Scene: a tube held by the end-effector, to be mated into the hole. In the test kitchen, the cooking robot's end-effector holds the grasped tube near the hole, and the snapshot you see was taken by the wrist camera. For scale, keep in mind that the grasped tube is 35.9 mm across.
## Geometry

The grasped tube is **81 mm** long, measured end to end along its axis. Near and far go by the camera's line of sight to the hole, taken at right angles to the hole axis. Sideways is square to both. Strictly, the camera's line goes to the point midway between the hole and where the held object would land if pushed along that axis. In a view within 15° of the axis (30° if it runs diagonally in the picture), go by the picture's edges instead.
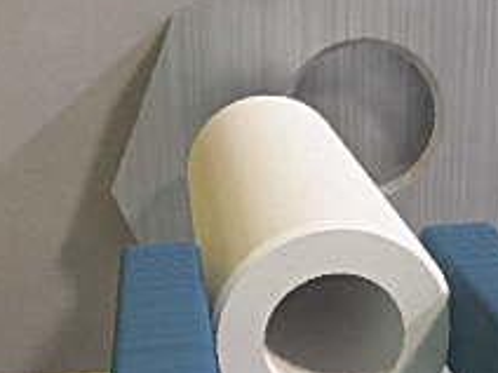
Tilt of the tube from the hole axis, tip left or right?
Left
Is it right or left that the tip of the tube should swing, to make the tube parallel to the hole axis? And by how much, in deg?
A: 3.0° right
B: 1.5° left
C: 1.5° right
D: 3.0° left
A
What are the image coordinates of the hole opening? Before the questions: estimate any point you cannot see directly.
[362, 121]
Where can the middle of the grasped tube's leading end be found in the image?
[265, 171]
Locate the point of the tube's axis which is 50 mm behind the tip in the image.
[300, 256]
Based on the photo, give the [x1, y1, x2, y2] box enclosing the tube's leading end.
[187, 95, 341, 244]
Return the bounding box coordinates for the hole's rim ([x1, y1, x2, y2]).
[287, 46, 436, 192]
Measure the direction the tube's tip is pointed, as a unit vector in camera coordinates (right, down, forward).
[-0.10, -0.27, 0.96]
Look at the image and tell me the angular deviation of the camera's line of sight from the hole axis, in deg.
17.5°
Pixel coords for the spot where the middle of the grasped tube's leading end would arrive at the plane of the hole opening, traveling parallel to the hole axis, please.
[261, 155]
